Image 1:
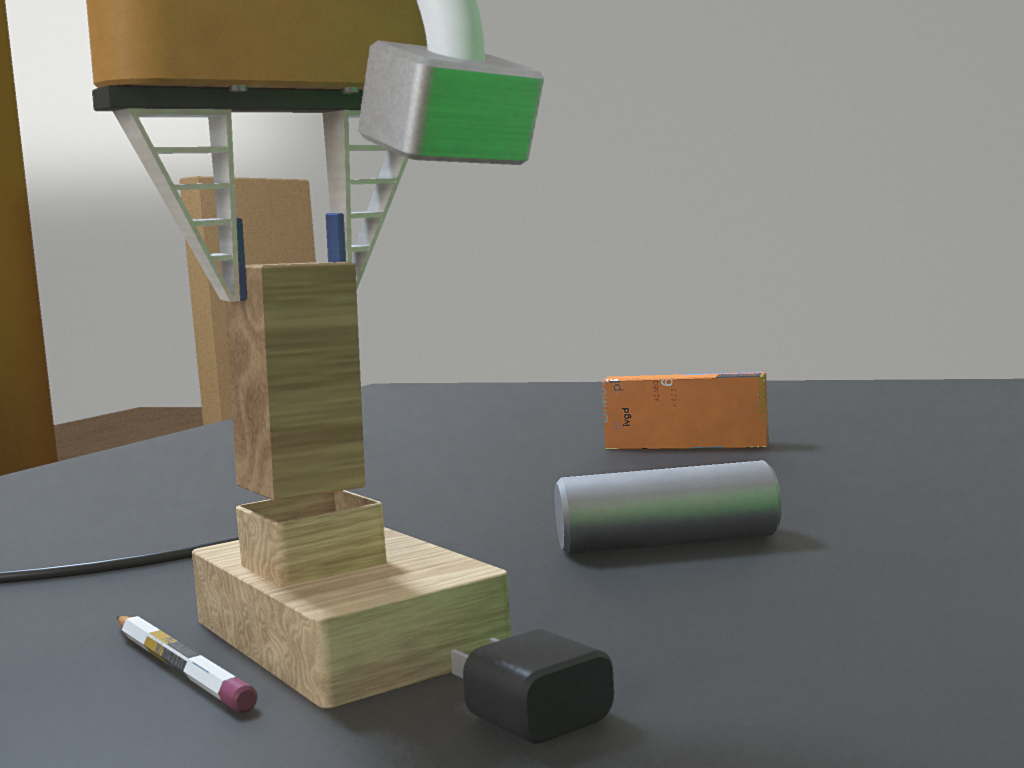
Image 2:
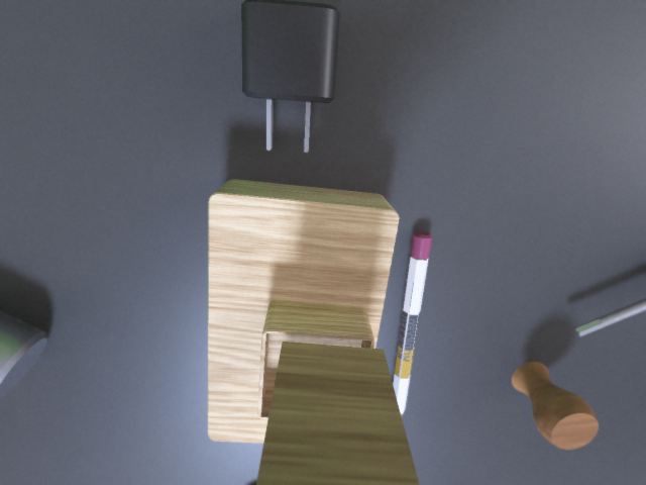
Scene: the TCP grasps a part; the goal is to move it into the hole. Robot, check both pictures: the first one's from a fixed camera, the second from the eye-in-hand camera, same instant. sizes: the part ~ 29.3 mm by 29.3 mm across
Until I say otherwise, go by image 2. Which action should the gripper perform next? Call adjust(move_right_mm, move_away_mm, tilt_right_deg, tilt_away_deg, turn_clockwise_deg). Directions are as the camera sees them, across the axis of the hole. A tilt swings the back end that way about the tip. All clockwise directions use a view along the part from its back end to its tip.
adjust(-4.2, 3.5, 2, 1, 1)
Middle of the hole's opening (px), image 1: (308, 504)
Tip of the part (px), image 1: (300, 487)
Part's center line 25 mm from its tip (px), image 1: (296, 405)
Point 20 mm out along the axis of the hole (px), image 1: (302, 440)
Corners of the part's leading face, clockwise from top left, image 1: (239, 486), (322, 474), (362, 487), (275, 501)
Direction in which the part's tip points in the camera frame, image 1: [0.03, 0.99, 0.12]
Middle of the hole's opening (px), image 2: (314, 380)
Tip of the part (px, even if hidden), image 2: (328, 385)
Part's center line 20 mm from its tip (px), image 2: (329, 439)
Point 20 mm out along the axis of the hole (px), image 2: (315, 431)
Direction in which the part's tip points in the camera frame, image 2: [-0.01, -0.32, 0.95]
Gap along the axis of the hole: 7 mm
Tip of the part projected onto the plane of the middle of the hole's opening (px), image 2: (327, 370)
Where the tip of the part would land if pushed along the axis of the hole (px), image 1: (302, 508)
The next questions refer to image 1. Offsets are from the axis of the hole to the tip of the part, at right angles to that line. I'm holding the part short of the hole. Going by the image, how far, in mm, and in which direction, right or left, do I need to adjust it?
2 mm, right
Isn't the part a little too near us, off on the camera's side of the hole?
Yes
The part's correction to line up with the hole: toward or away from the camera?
Away
